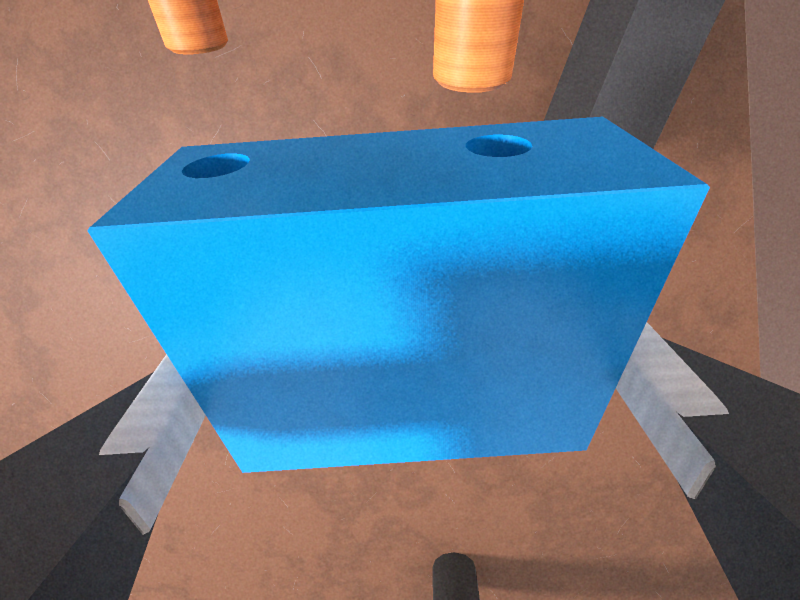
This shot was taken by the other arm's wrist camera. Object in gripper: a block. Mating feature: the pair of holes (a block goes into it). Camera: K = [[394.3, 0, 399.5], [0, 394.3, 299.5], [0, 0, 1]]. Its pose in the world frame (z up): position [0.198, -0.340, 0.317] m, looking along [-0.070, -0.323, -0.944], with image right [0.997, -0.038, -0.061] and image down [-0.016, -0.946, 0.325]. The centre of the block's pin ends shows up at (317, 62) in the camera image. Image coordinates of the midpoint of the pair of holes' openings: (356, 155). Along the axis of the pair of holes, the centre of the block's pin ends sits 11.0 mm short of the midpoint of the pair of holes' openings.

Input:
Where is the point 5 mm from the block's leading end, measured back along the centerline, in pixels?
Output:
(309, 10)

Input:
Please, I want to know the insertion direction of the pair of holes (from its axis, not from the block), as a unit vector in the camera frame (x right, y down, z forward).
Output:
[0.06, 0.77, 0.64]

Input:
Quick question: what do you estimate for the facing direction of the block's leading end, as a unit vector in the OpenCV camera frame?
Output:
[0.02, 0.71, 0.71]

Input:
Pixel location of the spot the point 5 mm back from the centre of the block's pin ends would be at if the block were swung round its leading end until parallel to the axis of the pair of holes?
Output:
(308, 10)

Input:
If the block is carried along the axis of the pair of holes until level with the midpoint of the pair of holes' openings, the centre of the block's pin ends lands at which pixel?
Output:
(332, 155)

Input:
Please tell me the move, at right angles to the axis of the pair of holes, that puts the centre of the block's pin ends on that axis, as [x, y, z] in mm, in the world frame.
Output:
[3.4, -0.1, 0.3]

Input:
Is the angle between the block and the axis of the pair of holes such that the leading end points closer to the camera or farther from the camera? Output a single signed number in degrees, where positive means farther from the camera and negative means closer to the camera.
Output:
5

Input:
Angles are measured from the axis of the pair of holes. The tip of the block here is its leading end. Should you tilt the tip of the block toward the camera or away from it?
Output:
toward

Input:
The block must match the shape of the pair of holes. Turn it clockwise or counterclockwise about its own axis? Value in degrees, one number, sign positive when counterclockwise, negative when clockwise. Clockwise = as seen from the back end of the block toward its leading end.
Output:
29

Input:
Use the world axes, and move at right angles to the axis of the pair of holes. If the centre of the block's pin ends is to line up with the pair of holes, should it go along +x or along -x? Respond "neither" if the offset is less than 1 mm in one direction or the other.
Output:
+x

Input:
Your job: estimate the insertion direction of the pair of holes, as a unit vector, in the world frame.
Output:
[0.00, -0.93, -0.36]

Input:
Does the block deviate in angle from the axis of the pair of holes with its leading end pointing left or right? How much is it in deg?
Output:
1° left

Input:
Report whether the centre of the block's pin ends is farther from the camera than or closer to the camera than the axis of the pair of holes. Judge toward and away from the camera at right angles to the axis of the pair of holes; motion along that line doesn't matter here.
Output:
Farther

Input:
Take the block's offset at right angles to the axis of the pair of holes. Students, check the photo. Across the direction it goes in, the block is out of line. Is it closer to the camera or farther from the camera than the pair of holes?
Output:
Farther
